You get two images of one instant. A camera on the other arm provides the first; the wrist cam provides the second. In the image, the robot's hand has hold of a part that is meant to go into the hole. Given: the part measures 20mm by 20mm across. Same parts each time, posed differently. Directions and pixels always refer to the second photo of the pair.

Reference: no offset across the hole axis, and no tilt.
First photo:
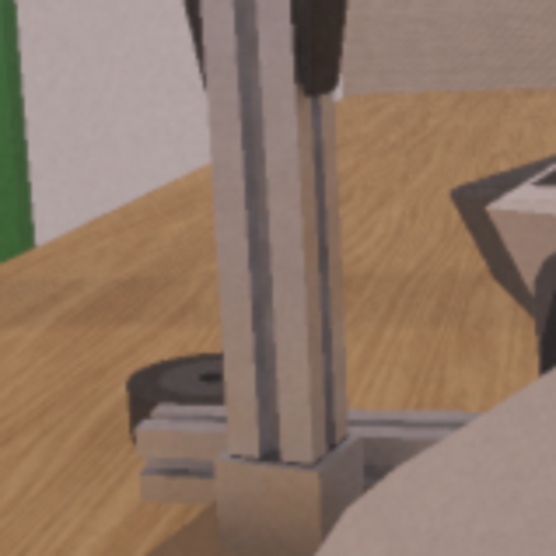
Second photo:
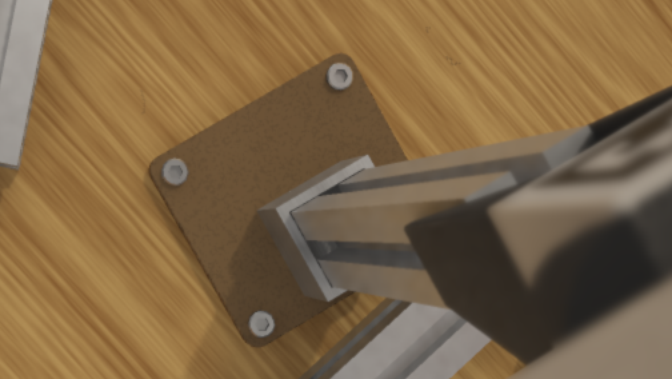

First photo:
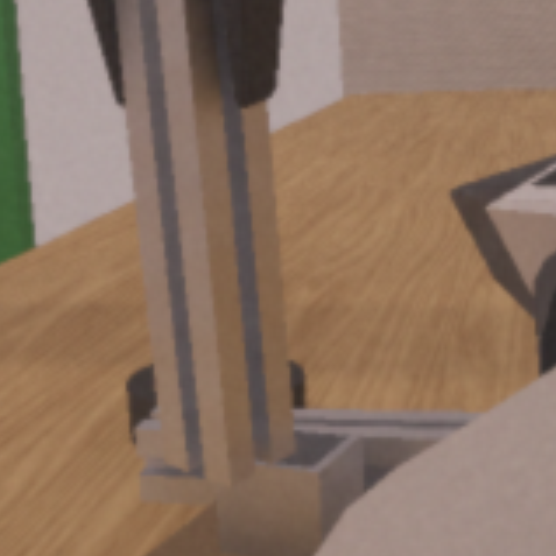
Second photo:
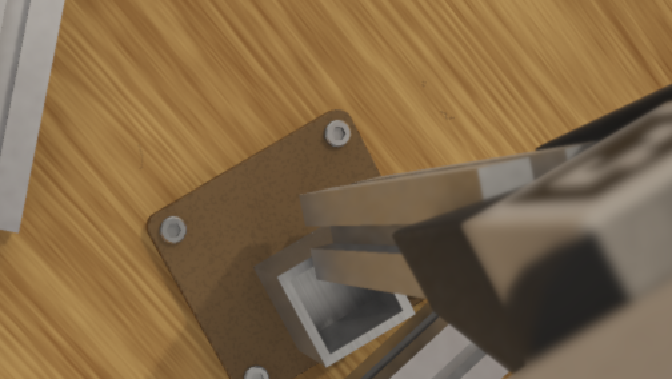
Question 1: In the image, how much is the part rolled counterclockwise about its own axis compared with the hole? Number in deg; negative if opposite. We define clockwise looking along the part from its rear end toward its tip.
-18
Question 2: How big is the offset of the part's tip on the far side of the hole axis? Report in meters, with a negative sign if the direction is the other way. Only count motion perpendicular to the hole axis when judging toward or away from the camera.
-0.0050
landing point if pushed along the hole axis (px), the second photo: (346, 227)
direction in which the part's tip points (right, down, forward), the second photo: [-0.09, -0.05, 0.99]

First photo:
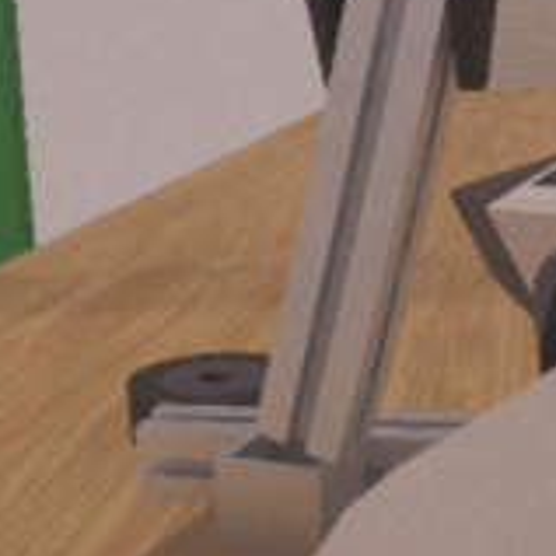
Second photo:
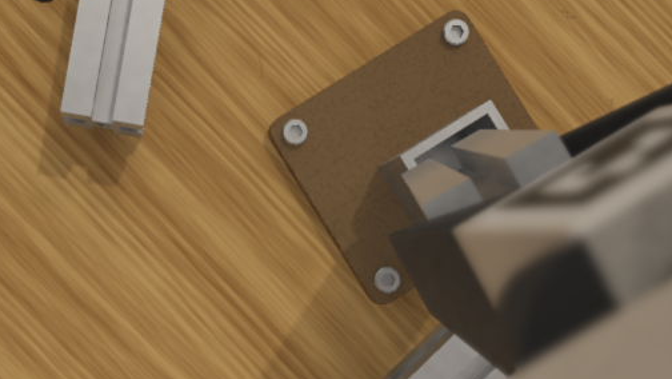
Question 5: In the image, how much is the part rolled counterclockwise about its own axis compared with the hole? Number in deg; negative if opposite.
-2
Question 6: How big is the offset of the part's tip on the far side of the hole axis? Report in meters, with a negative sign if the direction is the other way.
-0.0049
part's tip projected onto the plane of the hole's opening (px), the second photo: (457, 191)
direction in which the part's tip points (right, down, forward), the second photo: [0.21, -0.14, 0.97]
